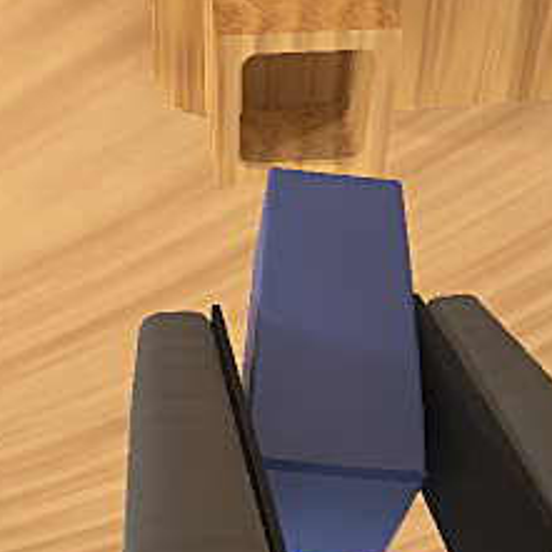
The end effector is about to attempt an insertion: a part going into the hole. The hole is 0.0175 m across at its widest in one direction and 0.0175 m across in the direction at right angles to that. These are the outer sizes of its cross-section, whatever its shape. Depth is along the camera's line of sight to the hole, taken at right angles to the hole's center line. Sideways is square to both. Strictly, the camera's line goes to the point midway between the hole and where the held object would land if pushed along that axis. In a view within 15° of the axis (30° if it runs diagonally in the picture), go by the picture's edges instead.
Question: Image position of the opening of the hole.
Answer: (306, 110)
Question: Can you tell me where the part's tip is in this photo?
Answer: (325, 222)
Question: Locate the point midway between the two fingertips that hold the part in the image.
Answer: (308, 363)
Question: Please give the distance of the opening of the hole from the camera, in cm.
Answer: 12.1 cm
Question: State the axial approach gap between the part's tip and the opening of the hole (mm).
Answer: 23
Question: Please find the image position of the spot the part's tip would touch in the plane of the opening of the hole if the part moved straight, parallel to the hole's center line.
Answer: (296, 107)
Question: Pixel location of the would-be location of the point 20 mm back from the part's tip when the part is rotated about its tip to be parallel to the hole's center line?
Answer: (357, 359)
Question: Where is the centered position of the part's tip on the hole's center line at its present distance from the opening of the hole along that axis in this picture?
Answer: (336, 226)
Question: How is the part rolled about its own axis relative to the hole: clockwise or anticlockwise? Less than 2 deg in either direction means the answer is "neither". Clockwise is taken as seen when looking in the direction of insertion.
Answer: Clockwise
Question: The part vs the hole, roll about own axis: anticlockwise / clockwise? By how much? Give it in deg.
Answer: 4 deg clockwise
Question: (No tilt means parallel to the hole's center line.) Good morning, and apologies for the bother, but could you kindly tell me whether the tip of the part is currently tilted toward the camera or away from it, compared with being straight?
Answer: Away
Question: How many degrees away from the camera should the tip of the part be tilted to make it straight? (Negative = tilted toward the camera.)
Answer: -4°
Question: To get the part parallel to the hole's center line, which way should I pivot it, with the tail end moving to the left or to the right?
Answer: Right
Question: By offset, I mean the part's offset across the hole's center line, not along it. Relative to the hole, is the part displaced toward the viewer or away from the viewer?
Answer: Toward the viewer
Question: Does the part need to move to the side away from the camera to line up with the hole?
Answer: Yes
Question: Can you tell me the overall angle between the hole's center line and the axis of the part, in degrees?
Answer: 9
